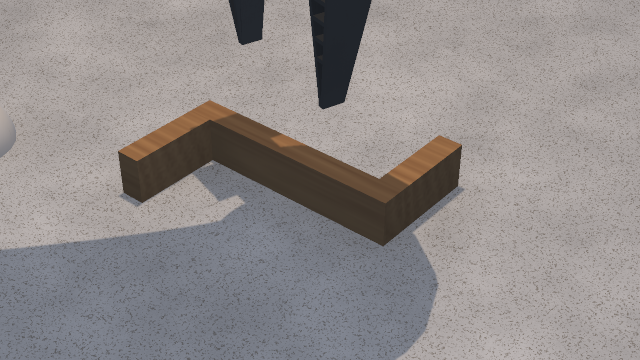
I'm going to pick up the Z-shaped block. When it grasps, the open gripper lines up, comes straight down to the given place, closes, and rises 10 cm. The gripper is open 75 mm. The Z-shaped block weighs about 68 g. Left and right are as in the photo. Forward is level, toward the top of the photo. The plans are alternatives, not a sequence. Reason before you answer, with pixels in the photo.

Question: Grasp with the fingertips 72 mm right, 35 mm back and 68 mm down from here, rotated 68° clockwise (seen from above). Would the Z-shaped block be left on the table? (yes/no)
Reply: Open fingertips: (388, 253) and (460, 183)
Their height above the table: 15 mm
Way in: clear.
Between the pads: nothing. They close 3 mm to the side of it.
Answer: yes

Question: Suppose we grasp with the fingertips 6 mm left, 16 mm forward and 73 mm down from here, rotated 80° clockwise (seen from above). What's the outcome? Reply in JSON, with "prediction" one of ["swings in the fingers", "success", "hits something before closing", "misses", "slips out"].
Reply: Open fingertips: (229, 195) and (328, 145)
Their height above the table: 10 mm
Way in: clear.
The fingers overlap it by 19 mm from their tips.
Width at the pads: 16 mm
Once gripped, the pads press on it head-on.
Weight: about 68 g
Center of mass: (291, 168), 9 mm horizontally from the middle of where it's gripped
The pads can hold that.
Answer: {"prediction": "success"}

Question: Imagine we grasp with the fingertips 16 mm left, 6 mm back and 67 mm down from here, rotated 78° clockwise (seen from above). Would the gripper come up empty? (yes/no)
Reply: Open fingertips: (209, 212) and (310, 156)
Their height above the table: 16 mm
Way in: clear.
The fingers overlap it by 13 mm from their tips.
Width at the pads: 15 mm
Once gripped, the pads press on it head-on.
Weight: about 68 g
Center of mass: (291, 168), 0 mm horizontally from the middle of where it's gripped
The pads can hold that.
Answer: no

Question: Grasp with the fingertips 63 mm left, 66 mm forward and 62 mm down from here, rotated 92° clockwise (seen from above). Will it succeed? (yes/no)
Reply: Open fingertips: (131, 123) and (244, 90)
Their height above the table: 21 mm
Way in: clear.
Between the pads: nothing. They close 5 mm to the side of it.
Answer: no

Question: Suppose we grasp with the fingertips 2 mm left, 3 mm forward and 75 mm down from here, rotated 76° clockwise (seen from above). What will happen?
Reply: Open fingertips: (238, 215) and (331, 158)
Their height above the table: 7 mm
Way in: clear.
The fingers overlap it by 21 mm from their tips.
Width at the pads: 15 mm
Once gripped, the pads press on it head-on.
Weight: about 68 g
Center of mass: (291, 168), 4 mm horizontally from the middle of where it's gripped
The pads can hold that.
Answer: It's held firmly, and lifts cleanly.

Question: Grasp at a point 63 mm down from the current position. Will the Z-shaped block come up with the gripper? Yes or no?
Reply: Open fingertips: (256, 139) and (328, 204)
Their height above the table: 20 mm
Way in: a finger hits the Z-shaped block at (246, 130).
Answer: No
